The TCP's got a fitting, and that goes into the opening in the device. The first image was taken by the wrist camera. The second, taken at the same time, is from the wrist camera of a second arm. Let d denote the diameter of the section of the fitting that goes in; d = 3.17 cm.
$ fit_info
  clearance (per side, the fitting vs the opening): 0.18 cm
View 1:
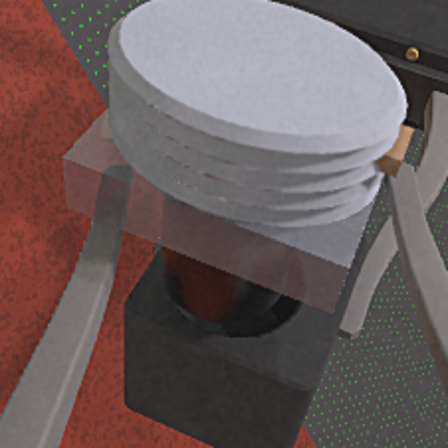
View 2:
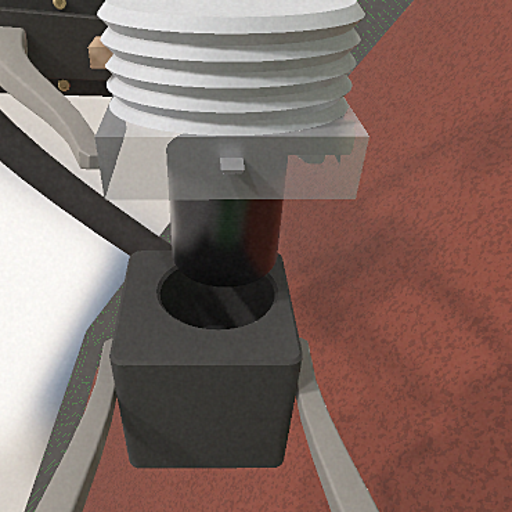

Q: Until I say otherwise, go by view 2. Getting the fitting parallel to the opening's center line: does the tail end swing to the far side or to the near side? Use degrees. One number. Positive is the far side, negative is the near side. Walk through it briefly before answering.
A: If it were straight, the fitting would be seen about 56° from end-on
It's seen about 56° from end-on
Its tail end leans 56 - 56 = 0°
Answer: 0

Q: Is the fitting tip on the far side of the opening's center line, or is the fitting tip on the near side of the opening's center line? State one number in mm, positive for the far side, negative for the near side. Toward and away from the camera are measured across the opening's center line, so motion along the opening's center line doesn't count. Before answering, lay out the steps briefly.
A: View 2: tip at [224, 257], opening at [217, 289]
View 1: tip at [222, 271], opening at [236, 276]
Let g be the gap along the axis, d the offset away from view 2's camera, and s the offset to the right in view 2
s ≈ 2.0 mm
In view 2 it looks 9.7 mm out along the axis: 0.8 g + 0.6 d = 9.7
In view 1 it looks 0.7 mm out along the axis: 0.6 g - 0.77 d + 0.22 s = 0.7
Solving: g = 7.8 mm, d = 5.8 mm
Answer: +5.8

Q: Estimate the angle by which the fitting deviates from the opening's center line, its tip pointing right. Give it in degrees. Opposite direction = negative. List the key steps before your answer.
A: Tip at [224, 257]
50 mm back along its center line: [228, 80]
If it were straight, that would be at [229, 79]
The difference has a component of 0.1 px left
At about 4.22 px/mm, that's 0.1 / 4.22 = 0.0 mm
Its tail end leans asin(0.0 / 50) = 0° that way
Answer: 0
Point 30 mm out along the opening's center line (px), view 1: [250, 200]
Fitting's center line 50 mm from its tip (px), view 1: [247, 121]
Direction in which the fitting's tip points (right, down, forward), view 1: [-0.13, 0.71, 0.69]
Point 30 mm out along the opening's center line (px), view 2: [218, 199]
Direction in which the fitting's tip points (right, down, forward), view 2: [0.00, 0.74, 0.67]
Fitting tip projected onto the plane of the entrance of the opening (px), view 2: [223, 278]
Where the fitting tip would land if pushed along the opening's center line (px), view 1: [219, 289]

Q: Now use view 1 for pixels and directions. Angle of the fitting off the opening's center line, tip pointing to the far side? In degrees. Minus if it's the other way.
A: 0

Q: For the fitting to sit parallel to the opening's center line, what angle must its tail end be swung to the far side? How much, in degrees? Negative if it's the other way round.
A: 0
